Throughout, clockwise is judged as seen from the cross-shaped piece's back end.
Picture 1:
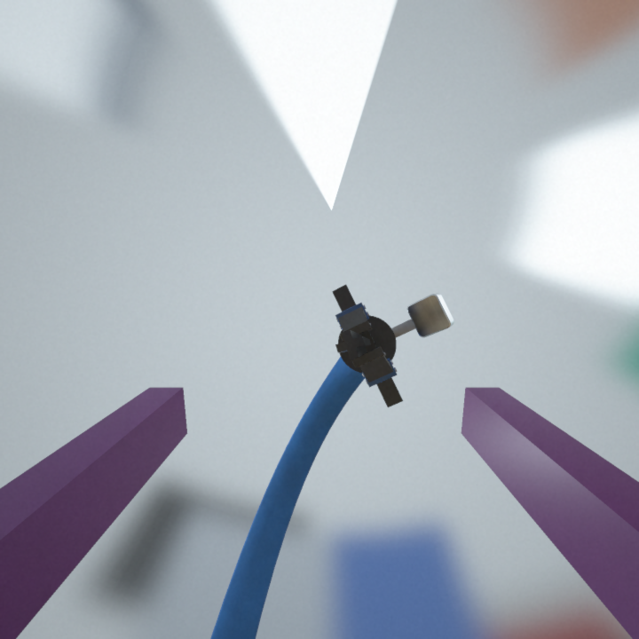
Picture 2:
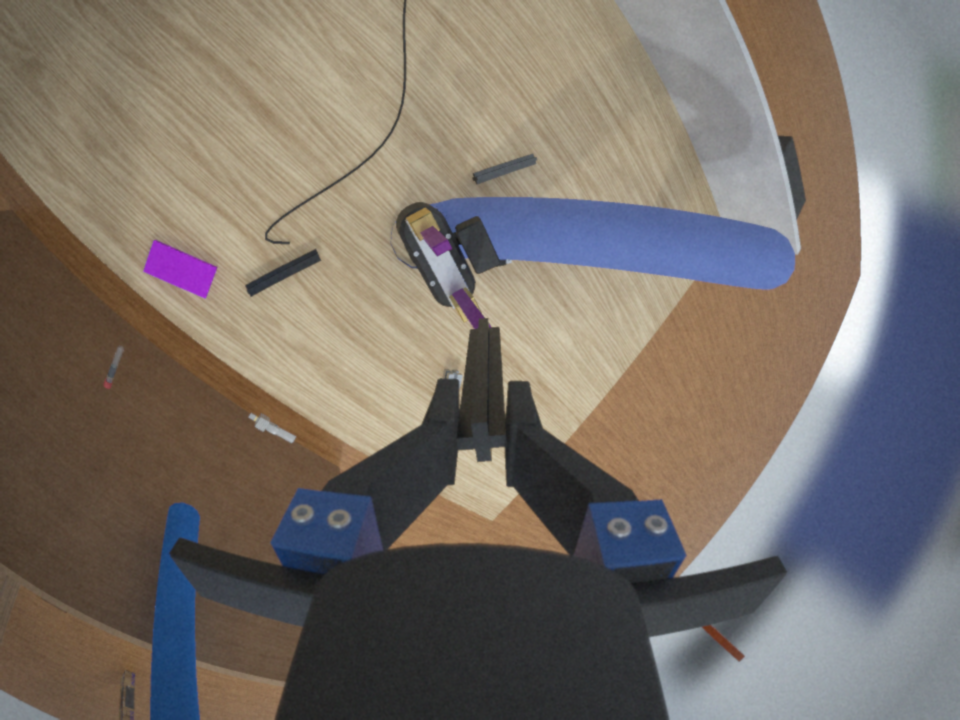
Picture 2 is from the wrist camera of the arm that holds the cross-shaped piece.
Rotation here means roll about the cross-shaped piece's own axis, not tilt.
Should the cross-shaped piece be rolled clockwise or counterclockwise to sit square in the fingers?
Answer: Clockwise
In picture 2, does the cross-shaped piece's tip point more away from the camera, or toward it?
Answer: Away
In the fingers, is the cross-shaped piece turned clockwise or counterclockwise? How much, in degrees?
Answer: Counterclockwise, 7.8 degrees
